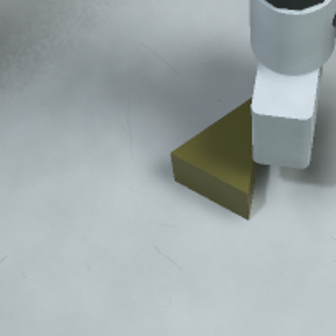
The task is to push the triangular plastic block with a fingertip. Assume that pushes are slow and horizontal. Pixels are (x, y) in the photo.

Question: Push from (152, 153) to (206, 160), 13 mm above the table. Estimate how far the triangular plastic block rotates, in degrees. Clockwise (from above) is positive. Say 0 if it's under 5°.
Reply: -19
